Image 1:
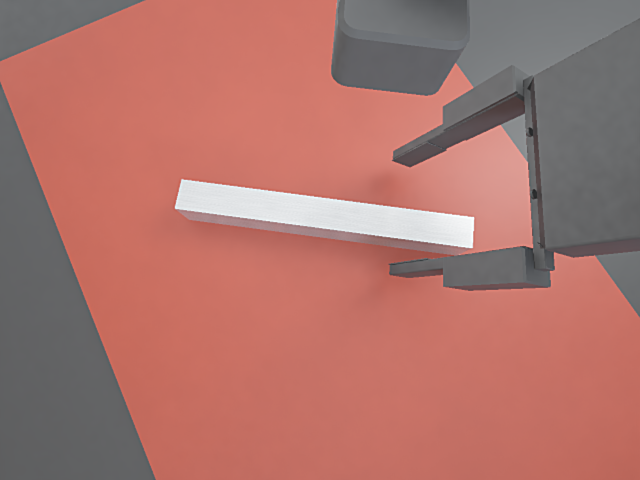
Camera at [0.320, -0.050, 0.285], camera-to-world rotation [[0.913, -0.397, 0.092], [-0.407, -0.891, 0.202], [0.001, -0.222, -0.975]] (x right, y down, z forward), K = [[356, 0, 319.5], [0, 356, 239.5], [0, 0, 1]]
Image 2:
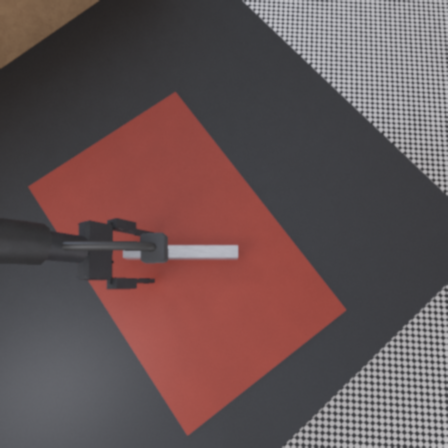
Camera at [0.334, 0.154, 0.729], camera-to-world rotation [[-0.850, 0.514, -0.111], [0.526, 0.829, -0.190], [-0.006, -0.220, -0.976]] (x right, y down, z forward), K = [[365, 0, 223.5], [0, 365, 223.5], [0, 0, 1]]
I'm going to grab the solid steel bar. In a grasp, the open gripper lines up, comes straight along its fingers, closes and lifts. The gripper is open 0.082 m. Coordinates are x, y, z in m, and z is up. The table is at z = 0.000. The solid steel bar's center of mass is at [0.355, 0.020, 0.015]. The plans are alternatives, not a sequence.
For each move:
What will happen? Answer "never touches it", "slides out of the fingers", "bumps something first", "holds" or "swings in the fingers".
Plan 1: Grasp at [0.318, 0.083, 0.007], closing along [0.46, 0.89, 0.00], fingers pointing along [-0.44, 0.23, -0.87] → bumps something first
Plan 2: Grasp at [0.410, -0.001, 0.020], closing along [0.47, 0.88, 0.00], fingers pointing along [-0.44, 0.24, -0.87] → swings in the fingers
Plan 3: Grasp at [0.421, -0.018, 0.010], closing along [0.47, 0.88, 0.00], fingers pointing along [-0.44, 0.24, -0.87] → swings in the fingers
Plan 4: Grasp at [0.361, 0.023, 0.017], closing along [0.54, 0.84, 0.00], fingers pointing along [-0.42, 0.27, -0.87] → holds
